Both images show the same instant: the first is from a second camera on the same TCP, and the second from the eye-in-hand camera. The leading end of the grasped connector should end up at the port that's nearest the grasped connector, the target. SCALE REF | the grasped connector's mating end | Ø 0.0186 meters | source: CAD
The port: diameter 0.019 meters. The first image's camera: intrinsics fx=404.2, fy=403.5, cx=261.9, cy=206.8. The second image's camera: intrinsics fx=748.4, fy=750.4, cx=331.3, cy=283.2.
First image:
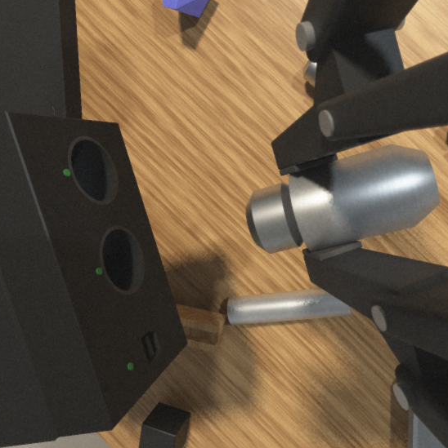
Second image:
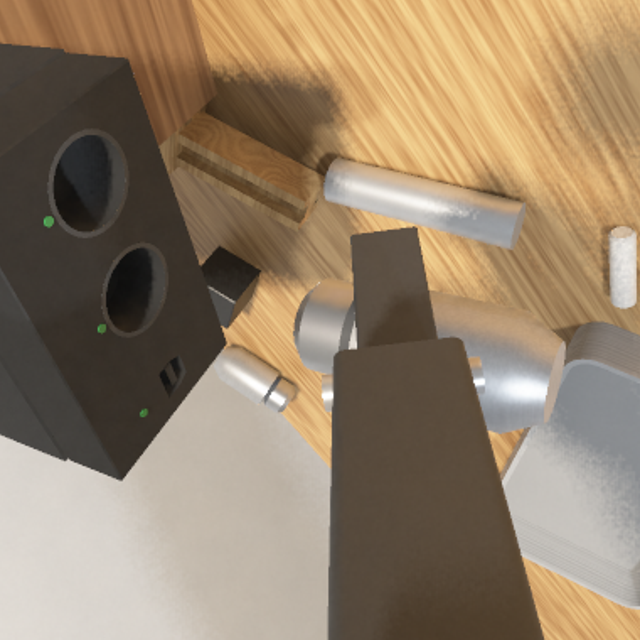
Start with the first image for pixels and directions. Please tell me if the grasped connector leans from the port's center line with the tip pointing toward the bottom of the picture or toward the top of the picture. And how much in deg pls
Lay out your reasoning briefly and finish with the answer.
Tip at [254, 224]
30 mm back along its center line: [359, 196]
If it were straight, that would be at [359, 196]
The difference has a component of 0.0 px toward the top of the picture
At about 3.76 px/mm, that's 0.0 / 3.76 = 0.0 mm
Its back end leans asin(0.0 / 30) = 0° that way
Answer: 0°
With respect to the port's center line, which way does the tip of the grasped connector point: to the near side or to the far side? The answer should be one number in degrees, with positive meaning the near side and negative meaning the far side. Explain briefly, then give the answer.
If it were straight, the grasped connector would be seen about 73° from end-on
It's seen about 73° from end-on
Its back end leans 73 - 73 = 0°
Answer: 0
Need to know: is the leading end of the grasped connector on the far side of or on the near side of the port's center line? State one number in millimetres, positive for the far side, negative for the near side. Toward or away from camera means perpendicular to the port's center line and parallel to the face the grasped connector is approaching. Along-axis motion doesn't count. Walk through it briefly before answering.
The first image: tip at [254, 224], port at [123, 259]
The second image: tip at [309, 320], port at [136, 290]
Let g be the gap along the axis, d the offset away from the first image's camera, and s the offset downward in the first image
s ≈ -0.4 mm
In the first image it looks 36.2 mm out along the axis: 0.82 g + 0.58 d = 36.2
In the second image it looks -2.8 mm across the axis (down is positive): -0.7 d + 0.71 s = -2.8
Solving: g = 41.6 mm, d = 3.6 mm
Answer: 3.6
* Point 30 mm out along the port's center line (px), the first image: [212, 236]
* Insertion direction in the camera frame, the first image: [-0.93, 0.25, 0.26]
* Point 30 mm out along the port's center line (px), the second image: [251, 319]
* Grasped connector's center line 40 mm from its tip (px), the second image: [507, 370]
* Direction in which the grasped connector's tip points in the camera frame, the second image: [-0.88, -0.20, 0.42]
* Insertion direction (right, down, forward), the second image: [-0.88, -0.20, 0.42]
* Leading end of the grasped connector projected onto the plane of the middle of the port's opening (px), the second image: [146, 279]
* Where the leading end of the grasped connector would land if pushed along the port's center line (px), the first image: [130, 256]
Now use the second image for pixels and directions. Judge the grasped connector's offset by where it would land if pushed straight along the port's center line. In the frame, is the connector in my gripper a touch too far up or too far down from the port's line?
up
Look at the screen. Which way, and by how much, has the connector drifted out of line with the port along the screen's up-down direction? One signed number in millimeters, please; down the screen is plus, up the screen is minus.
-2.7 mm
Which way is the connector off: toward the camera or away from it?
Away from the camera, 2.2 mm.
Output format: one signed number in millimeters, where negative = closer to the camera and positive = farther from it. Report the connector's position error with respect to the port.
2.2
